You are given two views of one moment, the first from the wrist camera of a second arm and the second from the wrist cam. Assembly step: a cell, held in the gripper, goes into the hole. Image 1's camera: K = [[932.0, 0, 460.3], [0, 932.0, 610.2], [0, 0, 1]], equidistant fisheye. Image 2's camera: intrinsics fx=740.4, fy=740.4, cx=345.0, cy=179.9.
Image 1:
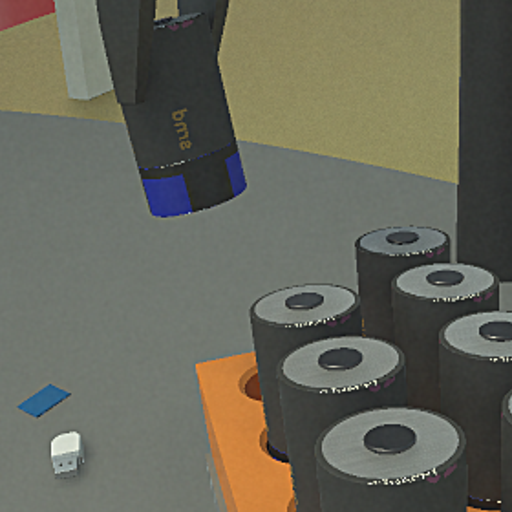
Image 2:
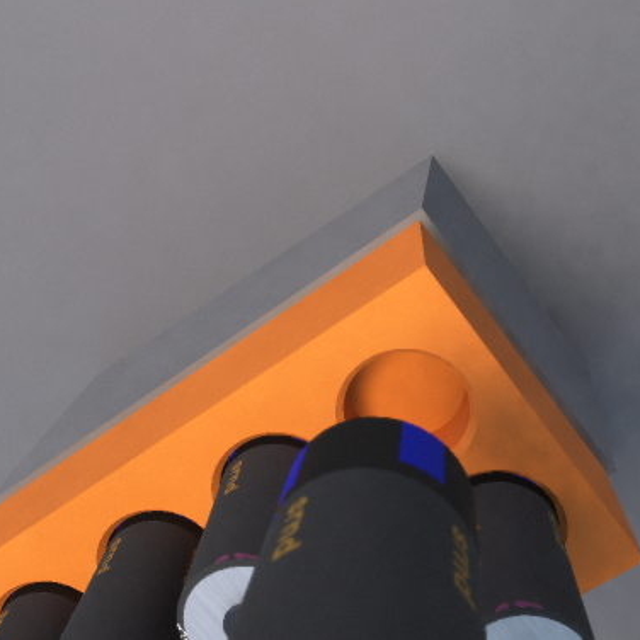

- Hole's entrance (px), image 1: (291, 377)
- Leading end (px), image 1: (198, 199)
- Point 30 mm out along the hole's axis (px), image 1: (282, 300)
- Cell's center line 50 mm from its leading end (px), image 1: (162, 57)
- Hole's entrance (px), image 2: (406, 414)
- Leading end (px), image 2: (379, 505)
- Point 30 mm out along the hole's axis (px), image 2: (409, 484)
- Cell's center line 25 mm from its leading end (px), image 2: (365, 606)
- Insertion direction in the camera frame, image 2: [0.06, -0.23, 0.97]
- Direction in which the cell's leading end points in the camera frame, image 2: [0.12, -0.14, 0.98]
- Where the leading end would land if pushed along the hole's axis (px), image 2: (383, 333)
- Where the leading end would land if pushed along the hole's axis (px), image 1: (226, 380)
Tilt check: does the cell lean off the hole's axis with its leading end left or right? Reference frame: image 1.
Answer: Right
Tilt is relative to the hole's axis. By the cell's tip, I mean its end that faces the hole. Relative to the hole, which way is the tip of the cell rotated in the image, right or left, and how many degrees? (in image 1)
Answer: Right, 7 degrees
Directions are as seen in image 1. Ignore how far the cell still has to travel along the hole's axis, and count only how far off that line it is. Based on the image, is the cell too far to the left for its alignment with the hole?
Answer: Yes
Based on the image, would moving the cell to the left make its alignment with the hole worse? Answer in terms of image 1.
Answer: Yes
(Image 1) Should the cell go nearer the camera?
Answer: Yes
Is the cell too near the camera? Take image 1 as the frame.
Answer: No
